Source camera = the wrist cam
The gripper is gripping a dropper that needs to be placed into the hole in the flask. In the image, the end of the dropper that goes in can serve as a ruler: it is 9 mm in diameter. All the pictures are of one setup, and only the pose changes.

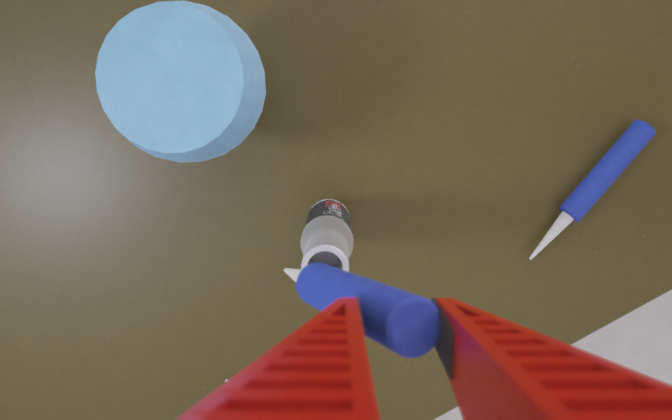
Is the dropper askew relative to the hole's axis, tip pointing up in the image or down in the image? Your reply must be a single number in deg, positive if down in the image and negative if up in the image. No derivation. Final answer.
5
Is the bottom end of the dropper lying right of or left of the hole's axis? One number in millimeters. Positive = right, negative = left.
-15.8
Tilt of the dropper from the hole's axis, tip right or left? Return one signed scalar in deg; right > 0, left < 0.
-21
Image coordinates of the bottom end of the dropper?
(286, 270)
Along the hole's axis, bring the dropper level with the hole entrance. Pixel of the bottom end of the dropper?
(287, 265)
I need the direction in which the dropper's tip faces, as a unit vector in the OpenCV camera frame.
[-0.36, -0.03, 0.93]

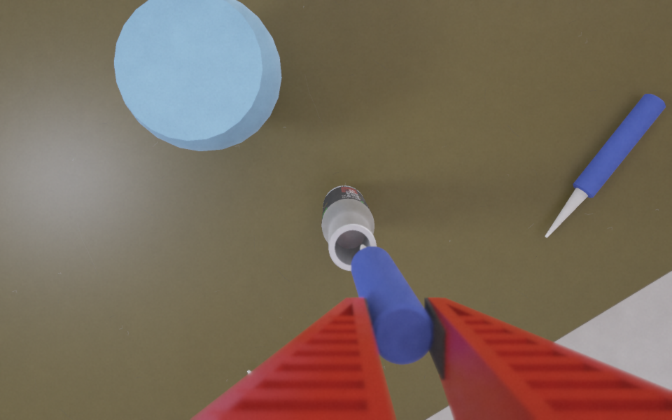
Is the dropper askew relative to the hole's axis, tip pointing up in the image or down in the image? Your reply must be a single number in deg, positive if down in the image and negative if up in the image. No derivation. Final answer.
0
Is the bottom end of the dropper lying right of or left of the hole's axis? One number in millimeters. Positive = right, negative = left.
4.0
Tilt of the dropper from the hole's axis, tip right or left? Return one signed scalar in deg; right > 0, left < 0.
-2
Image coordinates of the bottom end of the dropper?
(362, 246)
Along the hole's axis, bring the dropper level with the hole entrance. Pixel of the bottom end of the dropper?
(361, 244)
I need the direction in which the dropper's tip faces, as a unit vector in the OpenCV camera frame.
[-0.04, -0.13, 0.99]

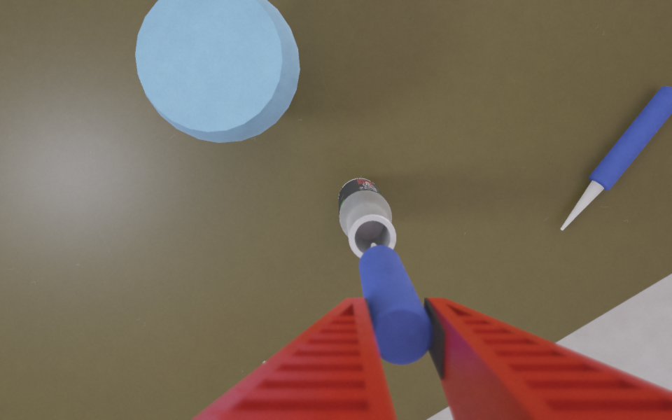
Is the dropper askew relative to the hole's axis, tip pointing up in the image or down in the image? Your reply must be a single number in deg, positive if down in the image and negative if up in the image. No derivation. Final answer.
0
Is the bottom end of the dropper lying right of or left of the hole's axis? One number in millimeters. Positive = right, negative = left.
0.0
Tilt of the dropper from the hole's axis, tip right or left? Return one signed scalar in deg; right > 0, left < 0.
0
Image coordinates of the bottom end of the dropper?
(373, 244)
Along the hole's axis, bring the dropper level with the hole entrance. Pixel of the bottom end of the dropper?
(372, 242)
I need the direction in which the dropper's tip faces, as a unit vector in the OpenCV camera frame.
[0.00, -0.14, 0.99]

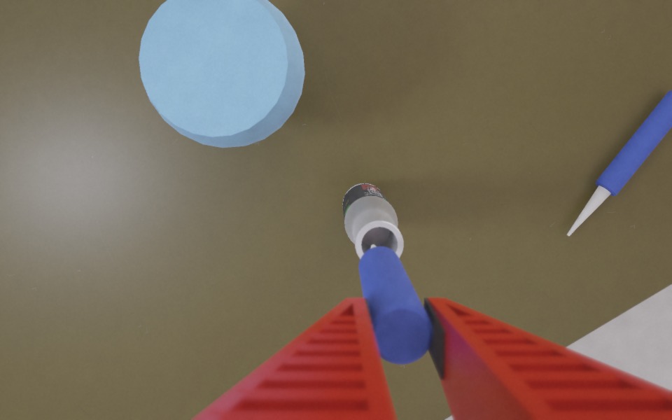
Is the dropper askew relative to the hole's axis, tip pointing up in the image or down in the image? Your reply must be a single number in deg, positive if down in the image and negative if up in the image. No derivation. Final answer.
0
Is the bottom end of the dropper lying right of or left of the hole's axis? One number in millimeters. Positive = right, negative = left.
-2.7
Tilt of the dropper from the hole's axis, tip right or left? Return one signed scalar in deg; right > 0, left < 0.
0
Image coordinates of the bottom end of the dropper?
(373, 246)
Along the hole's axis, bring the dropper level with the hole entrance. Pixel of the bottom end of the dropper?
(373, 245)
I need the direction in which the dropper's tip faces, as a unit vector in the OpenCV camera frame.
[0.00, -0.13, 0.99]

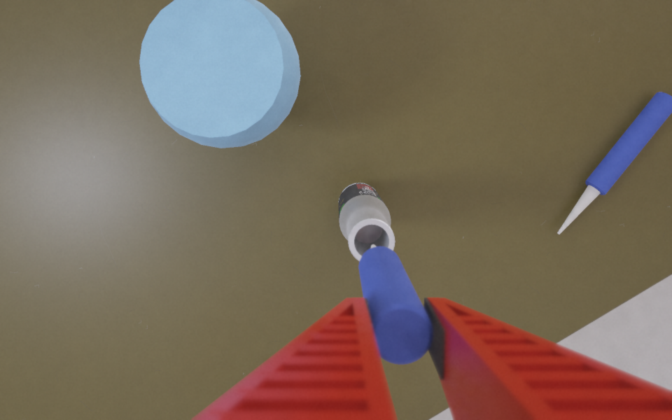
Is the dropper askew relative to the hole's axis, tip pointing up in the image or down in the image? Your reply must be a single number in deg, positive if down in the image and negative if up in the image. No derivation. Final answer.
0
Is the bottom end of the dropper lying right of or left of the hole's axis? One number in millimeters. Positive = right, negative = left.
0.0
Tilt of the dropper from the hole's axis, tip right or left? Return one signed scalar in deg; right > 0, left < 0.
0
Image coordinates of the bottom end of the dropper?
(373, 246)
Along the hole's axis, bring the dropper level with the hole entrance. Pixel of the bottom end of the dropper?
(371, 241)
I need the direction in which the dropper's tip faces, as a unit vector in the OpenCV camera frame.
[0.00, -0.13, 0.99]

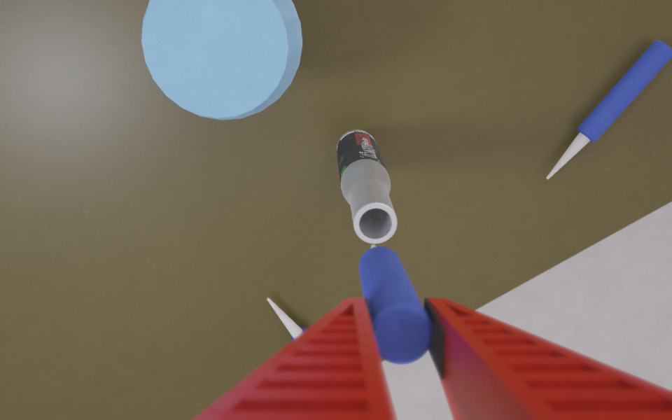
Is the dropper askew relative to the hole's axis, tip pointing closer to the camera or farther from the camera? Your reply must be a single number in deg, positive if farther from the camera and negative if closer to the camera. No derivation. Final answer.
12
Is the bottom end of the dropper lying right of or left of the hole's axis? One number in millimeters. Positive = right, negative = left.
-3.3
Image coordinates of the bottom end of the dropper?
(373, 246)
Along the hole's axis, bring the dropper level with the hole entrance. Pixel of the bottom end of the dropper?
(367, 222)
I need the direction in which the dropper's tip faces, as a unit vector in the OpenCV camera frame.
[0.00, -0.13, 0.99]

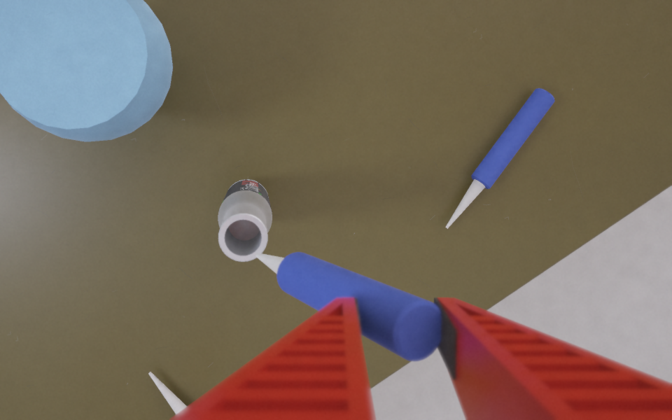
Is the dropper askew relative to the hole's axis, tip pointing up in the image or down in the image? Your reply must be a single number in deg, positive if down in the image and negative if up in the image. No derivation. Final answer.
1
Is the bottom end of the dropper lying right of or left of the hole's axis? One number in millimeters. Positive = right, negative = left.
5.9
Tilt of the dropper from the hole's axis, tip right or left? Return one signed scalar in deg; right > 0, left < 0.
-20
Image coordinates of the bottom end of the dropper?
(257, 255)
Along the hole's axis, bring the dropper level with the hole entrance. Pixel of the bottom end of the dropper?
(257, 250)
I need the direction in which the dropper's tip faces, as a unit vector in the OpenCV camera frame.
[-0.47, -0.10, 0.88]
